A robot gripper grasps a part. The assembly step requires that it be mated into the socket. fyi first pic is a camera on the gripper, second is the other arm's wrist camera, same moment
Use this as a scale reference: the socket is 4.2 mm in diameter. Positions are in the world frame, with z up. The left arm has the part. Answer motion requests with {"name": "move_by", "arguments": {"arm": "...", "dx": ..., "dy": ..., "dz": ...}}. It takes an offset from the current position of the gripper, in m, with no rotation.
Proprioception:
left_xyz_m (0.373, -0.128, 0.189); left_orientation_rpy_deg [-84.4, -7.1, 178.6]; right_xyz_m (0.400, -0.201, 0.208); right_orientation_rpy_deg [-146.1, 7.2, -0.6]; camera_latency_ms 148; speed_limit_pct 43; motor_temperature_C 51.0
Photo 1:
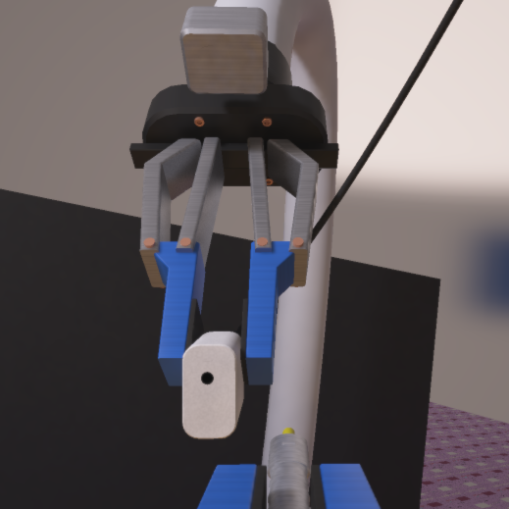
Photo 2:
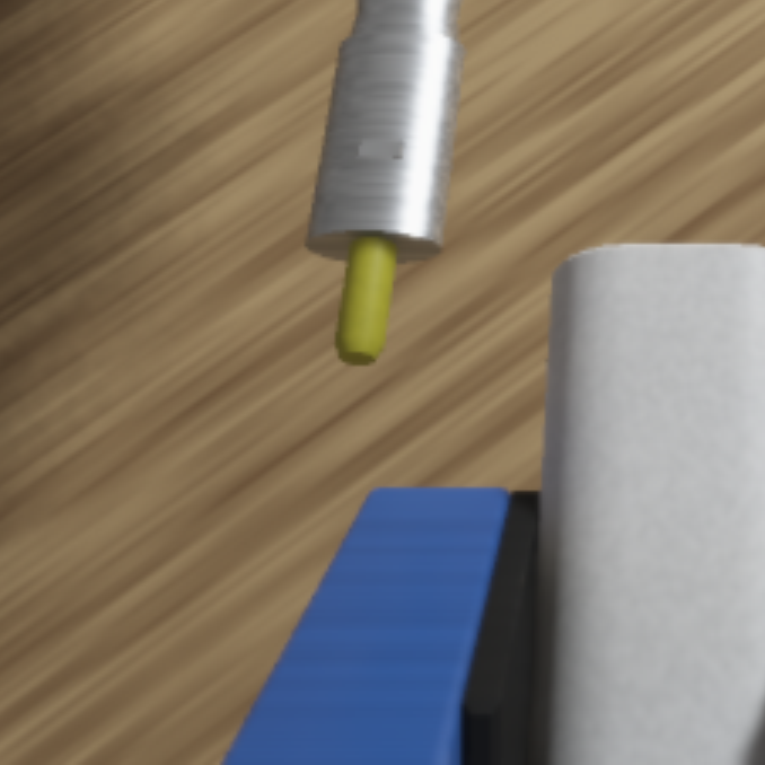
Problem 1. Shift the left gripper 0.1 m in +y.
{"name": "move_by", "arguments": {"arm": "left", "dx": 0.000, "dy": 0.100, "dz": 0.000}}
